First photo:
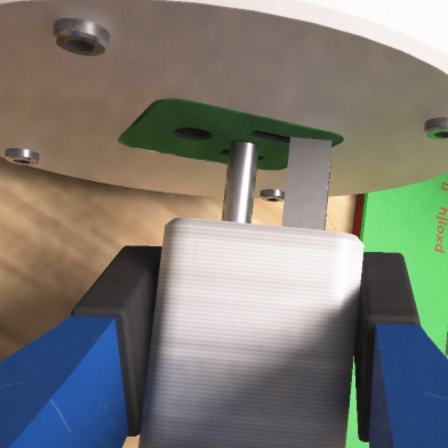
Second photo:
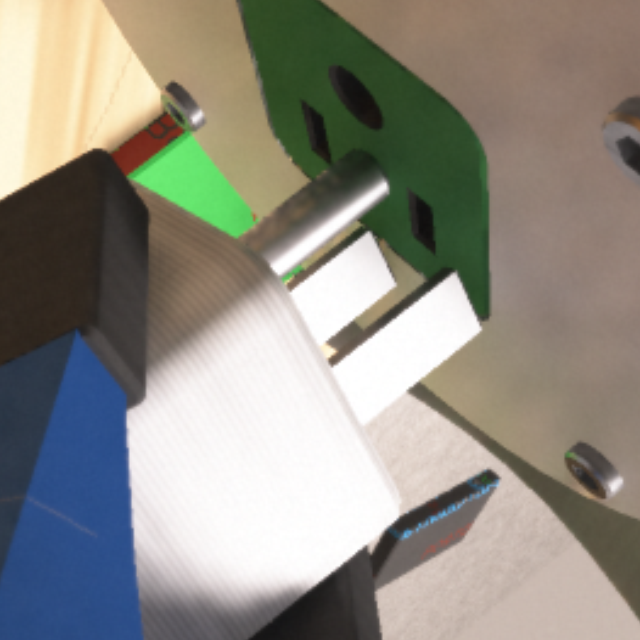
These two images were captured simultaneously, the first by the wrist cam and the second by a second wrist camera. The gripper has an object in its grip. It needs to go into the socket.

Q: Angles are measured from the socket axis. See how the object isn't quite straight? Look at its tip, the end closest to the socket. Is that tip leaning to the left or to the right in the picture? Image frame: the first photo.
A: Right

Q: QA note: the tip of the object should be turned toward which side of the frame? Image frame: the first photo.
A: Left

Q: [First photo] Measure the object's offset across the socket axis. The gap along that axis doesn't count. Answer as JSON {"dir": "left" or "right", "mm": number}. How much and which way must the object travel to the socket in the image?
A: {"dir": "left", "mm": 8.5}
